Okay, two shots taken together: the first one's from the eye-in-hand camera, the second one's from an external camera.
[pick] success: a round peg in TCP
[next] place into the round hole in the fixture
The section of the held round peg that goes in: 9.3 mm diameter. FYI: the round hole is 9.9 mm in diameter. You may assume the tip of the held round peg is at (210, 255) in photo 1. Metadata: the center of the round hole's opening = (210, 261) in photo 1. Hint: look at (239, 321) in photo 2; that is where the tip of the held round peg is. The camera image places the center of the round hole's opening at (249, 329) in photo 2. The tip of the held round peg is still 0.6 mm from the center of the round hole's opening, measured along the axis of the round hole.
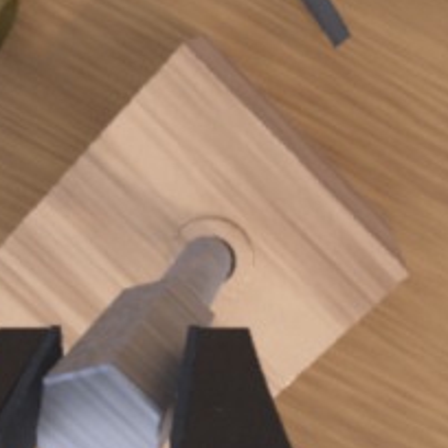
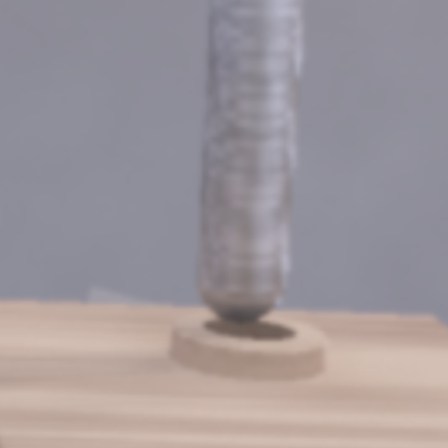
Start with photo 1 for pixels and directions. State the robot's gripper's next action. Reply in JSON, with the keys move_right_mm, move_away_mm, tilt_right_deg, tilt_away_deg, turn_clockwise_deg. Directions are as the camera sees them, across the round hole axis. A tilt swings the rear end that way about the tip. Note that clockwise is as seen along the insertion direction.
{"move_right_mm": 0.5, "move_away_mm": 1.3, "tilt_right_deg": 4, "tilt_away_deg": 0, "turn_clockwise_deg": 0}
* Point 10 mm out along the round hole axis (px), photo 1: (205, 275)
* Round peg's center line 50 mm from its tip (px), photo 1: (157, 336)
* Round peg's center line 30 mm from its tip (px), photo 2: (255, 32)
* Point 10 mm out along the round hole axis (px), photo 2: (260, 235)
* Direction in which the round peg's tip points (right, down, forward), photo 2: [-0.02, 0.95, 0.32]
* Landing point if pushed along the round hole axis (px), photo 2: (238, 326)
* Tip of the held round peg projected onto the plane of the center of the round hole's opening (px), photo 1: (210, 254)
